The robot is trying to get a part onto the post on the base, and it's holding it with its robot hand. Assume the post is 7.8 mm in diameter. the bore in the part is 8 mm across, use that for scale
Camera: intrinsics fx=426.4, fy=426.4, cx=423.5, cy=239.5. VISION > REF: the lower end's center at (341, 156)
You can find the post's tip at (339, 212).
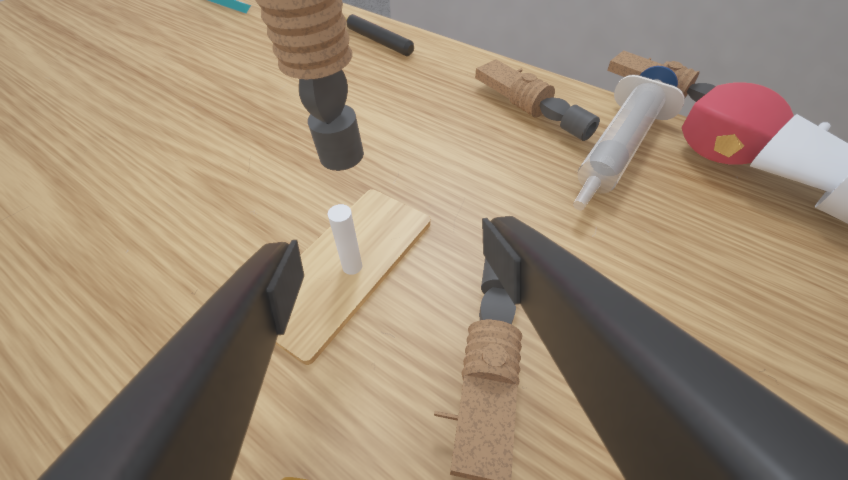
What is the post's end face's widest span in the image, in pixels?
24
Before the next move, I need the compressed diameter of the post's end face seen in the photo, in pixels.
17
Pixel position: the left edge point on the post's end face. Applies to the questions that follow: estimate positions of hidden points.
(327, 215)
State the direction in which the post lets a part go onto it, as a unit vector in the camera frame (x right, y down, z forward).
[0.01, 0.63, 0.78]
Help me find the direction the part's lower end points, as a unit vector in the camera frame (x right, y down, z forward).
[0.05, 0.61, 0.79]
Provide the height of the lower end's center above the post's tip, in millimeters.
22.0
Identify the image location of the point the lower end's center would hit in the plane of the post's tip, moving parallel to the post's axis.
(352, 207)
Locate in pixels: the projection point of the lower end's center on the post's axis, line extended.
(327, 162)
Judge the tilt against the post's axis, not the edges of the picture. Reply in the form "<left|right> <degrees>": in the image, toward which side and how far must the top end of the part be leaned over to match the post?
right 3
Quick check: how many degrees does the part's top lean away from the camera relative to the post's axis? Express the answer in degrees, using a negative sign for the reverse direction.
-1
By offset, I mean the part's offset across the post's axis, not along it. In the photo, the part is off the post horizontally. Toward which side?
The right side
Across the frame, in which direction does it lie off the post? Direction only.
right
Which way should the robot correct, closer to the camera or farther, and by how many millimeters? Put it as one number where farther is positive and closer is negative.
-1.5 mm
